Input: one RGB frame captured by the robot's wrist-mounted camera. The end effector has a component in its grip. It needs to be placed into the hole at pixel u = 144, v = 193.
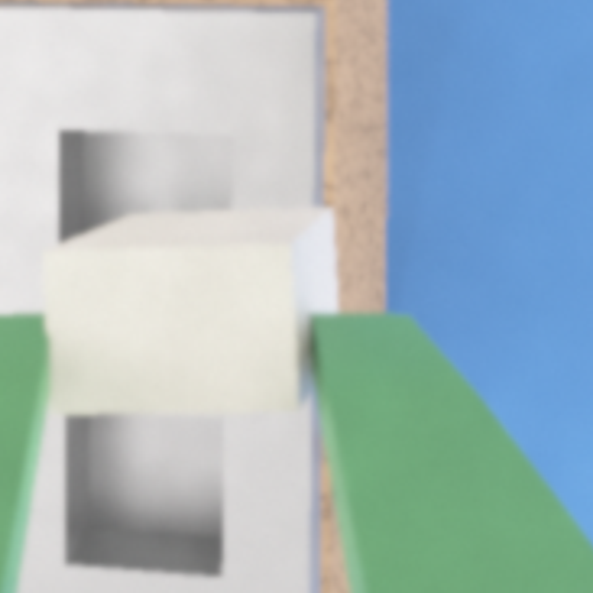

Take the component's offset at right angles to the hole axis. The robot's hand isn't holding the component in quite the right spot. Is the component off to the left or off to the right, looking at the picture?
It's off to the right.

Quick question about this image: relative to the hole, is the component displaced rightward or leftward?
It's displaced rightward.

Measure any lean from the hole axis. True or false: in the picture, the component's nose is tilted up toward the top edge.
False

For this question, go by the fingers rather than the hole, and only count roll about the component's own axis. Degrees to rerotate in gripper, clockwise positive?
+2.6°

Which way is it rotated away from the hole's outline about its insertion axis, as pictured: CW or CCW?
CCW

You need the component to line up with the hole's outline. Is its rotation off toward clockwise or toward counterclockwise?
It's off toward counterclockwise.
